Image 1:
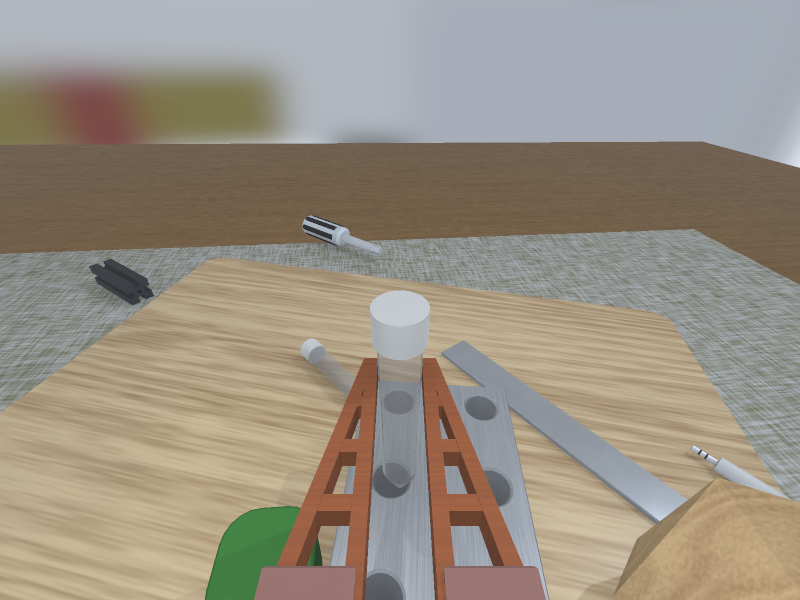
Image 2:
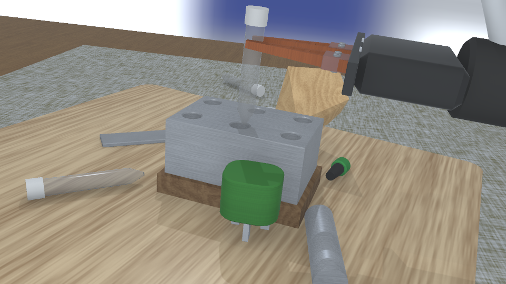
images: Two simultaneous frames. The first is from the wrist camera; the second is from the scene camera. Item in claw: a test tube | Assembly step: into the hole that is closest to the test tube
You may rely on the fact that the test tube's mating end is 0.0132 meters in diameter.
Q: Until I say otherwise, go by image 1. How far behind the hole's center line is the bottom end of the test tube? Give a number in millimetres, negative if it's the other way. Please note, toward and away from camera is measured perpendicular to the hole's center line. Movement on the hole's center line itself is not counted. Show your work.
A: Image 1: tip at (400, 483), hole at (391, 478)
Image 2: tip at (244, 123), hole at (240, 125)
Let g be the gap along the axis, d the offset away from image 1's camera, and s the offset to the right in image 1
s ≈ 3.6 mm
In image 1 it looks -2.0 mm out along the axis: 0.51 g + 0.86 d - 0.02 s = -2.0
In image 2 it looks 1.2 mm out along the axis: 0.94 g + 0.09 d + 0.34 s = 1.2
Solving: g = 0.2 mm, d = -2.4 mm
=> -2.4

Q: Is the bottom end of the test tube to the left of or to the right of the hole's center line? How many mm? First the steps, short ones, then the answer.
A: Tip at (400, 483), hole at (391, 478)
Gap along the axis ≈ 0.2 mm
Pushed straight in, it lands at (400, 484)
Its miss has a component of 8.9 px to the right
Scale that way ≈ 2.5 px/mm
Offset = 8.9 / 2.5 = 3.6 mm
=> right, 3.6 mm

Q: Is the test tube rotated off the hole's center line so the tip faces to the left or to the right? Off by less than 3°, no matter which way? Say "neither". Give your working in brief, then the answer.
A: Tip at (400, 483)
50 mm back along its center line: (400, 400)
If it were straight, that would be at (403, 397)
The difference has a component of 3.3 px to the left
At about 3.1 px/mm, that's 3.3 / 3.1 = 1.1 mm
Its tail end leans asin(1.1 / 50) = 1° that way, so its tip points to the right
=> neither

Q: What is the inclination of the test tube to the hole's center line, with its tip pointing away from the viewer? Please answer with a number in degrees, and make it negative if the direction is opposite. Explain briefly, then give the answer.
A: If it were straight, the test tube would be seen about 30° from end-on
It's seen about 29° from end-on
Its tail end leans 30 - 29 = 1° toward the viewer, so its tip points away from the viewer
=> 1
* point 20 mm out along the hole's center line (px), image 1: (391, 447)
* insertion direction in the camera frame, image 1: [-0.02, 0.83, 0.56]
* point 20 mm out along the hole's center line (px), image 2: (242, 100)
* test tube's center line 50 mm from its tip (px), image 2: (251, 60)
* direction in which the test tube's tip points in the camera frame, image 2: [-0.11, 0.91, 0.41]
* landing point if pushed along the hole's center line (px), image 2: (244, 124)

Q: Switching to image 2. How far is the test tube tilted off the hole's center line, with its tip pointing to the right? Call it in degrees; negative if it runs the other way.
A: -1
